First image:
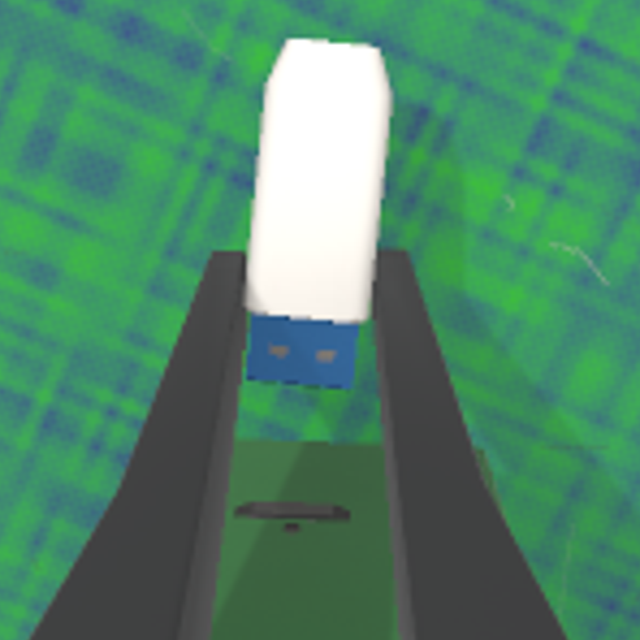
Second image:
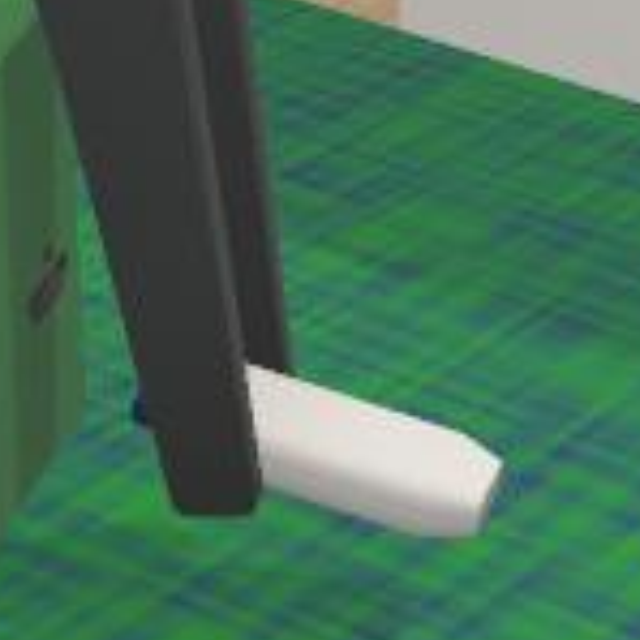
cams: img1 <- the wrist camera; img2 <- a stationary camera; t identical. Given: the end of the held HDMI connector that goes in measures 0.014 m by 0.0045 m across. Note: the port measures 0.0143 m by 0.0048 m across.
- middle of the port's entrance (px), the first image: (292, 510)
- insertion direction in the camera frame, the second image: [-0.98, -0.14, 0.12]
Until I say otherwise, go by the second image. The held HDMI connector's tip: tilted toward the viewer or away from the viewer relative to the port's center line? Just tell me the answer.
toward
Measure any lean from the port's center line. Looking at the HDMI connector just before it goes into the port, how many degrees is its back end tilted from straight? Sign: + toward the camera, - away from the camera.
-2°
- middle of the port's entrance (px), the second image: (48, 291)
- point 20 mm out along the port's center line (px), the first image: (298, 356)
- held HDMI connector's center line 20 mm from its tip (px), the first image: (314, 231)
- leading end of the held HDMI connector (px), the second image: (150, 389)
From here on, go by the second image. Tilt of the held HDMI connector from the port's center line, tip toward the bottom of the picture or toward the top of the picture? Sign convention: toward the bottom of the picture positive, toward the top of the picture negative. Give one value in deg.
-10
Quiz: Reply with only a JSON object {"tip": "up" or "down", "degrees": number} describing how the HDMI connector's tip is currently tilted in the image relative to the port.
{"tip": "up", "degrees": 10}
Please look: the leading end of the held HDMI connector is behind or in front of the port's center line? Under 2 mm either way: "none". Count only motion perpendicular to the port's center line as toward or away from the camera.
behind
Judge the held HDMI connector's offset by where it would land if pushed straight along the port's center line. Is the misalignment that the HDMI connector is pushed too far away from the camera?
Yes
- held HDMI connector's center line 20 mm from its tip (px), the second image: (301, 439)
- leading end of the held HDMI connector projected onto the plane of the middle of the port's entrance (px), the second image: (53, 376)
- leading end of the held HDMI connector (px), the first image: (298, 382)
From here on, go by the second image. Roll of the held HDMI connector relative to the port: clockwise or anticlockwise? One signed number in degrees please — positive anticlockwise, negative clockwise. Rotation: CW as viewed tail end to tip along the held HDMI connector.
0
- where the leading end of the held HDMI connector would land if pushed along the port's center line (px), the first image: (295, 471)
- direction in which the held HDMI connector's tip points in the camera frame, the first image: [-0.10, 0.99, 0.04]
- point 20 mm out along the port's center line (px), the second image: (206, 311)
